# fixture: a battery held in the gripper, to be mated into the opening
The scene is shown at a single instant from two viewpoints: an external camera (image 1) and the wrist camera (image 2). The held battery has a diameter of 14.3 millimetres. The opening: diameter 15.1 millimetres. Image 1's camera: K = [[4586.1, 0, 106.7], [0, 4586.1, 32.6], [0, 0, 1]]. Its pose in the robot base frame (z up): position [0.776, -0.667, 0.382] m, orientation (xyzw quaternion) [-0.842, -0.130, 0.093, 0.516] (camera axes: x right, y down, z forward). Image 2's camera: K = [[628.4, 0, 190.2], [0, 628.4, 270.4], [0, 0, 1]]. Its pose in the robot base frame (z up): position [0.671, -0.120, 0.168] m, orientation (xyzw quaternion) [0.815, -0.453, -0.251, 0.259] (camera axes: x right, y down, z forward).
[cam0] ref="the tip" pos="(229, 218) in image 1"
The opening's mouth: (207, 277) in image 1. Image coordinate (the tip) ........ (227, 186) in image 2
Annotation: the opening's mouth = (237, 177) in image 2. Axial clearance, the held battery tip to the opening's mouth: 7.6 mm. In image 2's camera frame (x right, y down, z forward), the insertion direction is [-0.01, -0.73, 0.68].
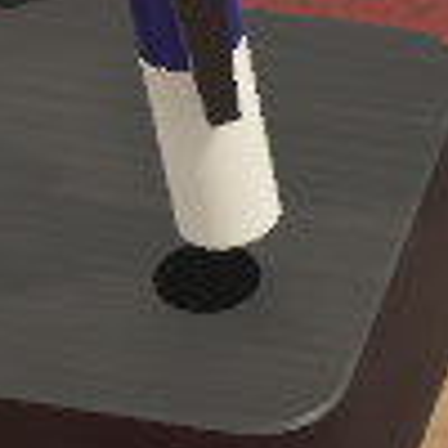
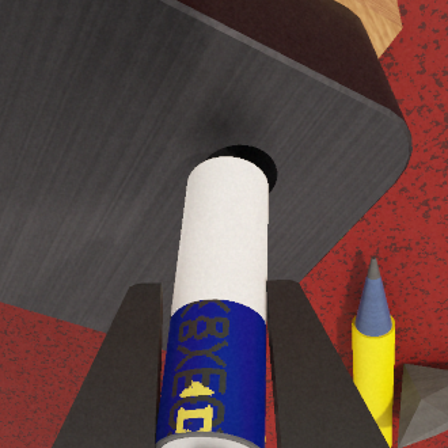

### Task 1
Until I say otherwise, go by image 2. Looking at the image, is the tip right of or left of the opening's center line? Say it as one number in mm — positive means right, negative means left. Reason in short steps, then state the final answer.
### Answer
Tip at (227, 186), opening at (237, 177)
Gap along the axis ≈ 7.6 mm
Pushed straight in, it lands at (225, 160)
Its miss has a component of 10.7 px left
Scale that way ≈ 5.34 px/mm
Offset = 10.7 / 5.34 = 2.0 mm
So: -2.0

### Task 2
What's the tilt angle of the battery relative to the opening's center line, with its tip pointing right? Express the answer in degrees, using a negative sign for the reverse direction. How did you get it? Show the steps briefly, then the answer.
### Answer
Tip at (227, 186)
30 mm back along its center line: (217, 327)
If it were straight, that would be at (238, 318)
The difference has a component of 21.4 px left
At about 6.84 px/mm, that's 21.4 / 6.84 = 3.1 mm
Its back end leans asin(3.1 / 30) = 6° that way, so its tip points right
So: 6

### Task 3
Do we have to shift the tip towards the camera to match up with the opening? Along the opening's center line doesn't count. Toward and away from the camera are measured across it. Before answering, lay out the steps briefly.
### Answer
Image 2: tip at (227, 186), opening at (237, 177)
Image 1: tip at (229, 218), opening at (207, 277)
Let g be the gap along the axis, d the offset away from image 2's camera, and s the offset to the right in image 2
s ≈ -2.0 mm
In image 2 it looks 1.3 mm out along the axis: 0.63 g + 0.78 d + 0.01 s = 1.3
In image 1 it looks 7.7 mm out along the axis: 0.75 g - 0.16 d - 0.64 s = 7.7
Solving: g = 7.6 mm, d = -4.5 mm
So: no

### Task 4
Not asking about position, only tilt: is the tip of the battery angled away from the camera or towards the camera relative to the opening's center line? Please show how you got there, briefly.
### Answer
If it were straight, the battery would be seen about 39° from end-on
It's seen about 44° from end-on
Its back end leans 44 - 39 = 5° away from the camera, so its tip points towards the camera
So: towards
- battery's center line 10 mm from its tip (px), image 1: (216, 160)
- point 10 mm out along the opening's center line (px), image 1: (201, 222)
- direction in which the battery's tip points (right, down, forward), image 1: [0.18, 0.82, 0.54]
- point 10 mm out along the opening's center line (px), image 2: (241, 212)
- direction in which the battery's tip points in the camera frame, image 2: [0.08, -0.78, 0.62]
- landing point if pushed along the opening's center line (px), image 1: (233, 260)
